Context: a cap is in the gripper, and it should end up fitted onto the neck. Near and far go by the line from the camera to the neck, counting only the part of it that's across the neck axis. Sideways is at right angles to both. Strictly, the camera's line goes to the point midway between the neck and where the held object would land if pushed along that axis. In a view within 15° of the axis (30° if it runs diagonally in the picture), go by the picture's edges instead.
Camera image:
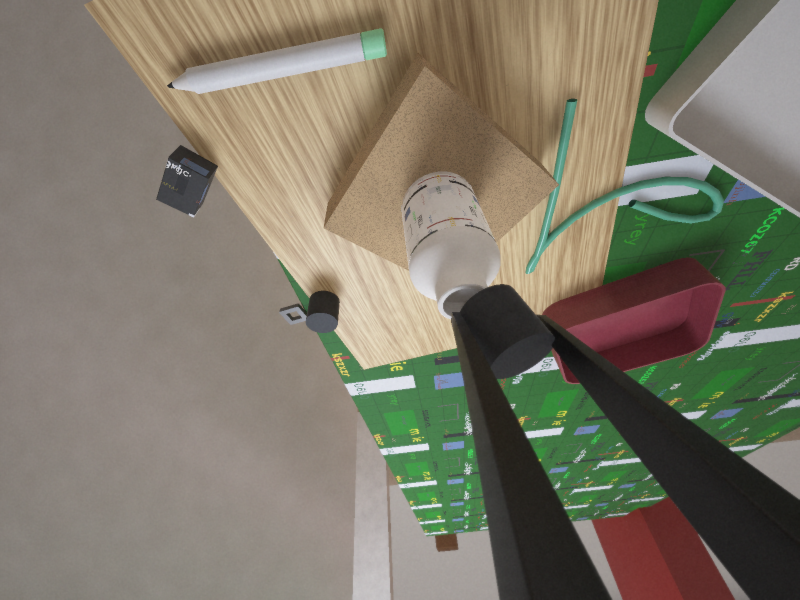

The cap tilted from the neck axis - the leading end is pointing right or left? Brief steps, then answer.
Leading end at (486, 307)
30 mm back along its center line: (520, 354)
If it were straight, that would be at (503, 357)
The difference has a component of 17.5 px right
At about 2.32 px/mm, that's 17.5 / 2.32 = 7.5 mm
Its rear end leans asin(7.5 / 30) = 14° that way, so its leading end points left
So: Left
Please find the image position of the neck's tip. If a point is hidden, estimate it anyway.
(464, 303)
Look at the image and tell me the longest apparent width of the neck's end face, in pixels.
52
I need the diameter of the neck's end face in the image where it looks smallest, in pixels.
33
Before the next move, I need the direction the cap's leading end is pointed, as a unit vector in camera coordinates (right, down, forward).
[-0.33, -0.68, 0.65]
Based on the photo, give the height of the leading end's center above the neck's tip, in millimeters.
7.5
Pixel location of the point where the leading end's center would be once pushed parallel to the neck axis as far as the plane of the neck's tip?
(483, 297)
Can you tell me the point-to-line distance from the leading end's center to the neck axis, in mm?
10.3
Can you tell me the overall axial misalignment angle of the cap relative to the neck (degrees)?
16
